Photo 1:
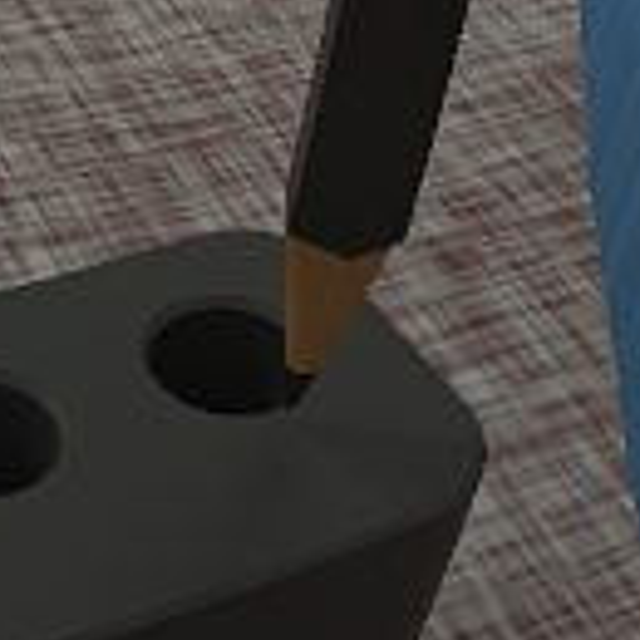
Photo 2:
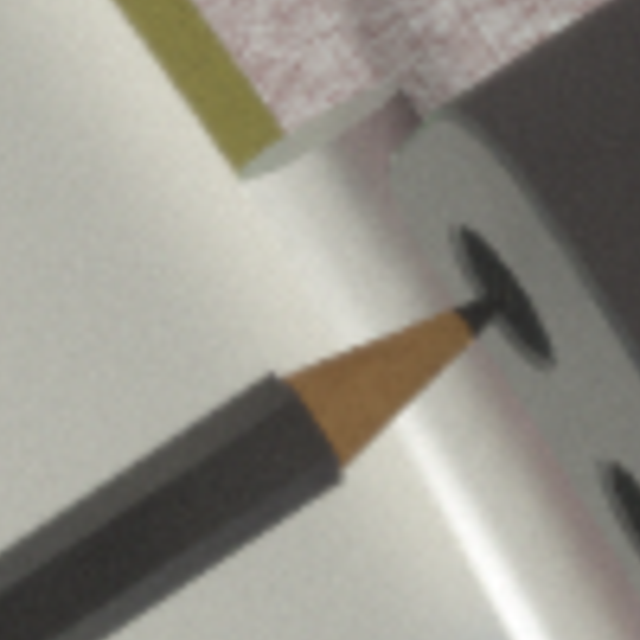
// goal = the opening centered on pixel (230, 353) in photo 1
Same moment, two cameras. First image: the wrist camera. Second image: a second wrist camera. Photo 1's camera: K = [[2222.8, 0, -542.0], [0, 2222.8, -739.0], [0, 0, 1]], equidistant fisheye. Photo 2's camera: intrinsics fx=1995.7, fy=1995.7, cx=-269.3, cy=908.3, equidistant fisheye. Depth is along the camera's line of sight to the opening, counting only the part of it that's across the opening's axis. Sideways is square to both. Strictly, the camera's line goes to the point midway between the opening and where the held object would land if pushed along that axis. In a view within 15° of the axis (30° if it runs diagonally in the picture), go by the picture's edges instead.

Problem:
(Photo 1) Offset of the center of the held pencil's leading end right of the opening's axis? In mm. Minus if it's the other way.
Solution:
+5
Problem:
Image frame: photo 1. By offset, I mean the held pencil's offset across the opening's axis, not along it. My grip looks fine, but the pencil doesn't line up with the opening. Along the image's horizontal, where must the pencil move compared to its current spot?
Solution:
To the left of it.
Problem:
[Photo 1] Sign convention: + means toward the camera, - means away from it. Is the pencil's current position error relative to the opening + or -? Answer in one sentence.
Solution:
The error is +.
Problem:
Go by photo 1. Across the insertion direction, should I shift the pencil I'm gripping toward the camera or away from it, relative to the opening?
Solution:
I should shift it away from the camera.
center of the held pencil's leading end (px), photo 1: (290, 405)
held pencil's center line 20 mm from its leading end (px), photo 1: (351, 189)
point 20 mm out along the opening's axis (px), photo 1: (282, 141)
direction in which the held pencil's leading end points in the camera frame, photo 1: [0.00, 0.96, 0.27]
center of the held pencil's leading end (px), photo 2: (509, 293)
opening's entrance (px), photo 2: (501, 297)
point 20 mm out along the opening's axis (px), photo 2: (285, 440)
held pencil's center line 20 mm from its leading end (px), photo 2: (282, 442)
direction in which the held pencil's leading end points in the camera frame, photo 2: [0.81, -0.54, -0.22]
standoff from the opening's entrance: 1 mm
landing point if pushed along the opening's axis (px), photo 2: (524, 283)
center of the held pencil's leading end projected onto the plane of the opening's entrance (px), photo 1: (286, 418)
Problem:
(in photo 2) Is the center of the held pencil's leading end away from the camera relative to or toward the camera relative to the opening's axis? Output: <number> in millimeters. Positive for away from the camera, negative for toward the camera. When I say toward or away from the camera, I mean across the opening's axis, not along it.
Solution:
-8
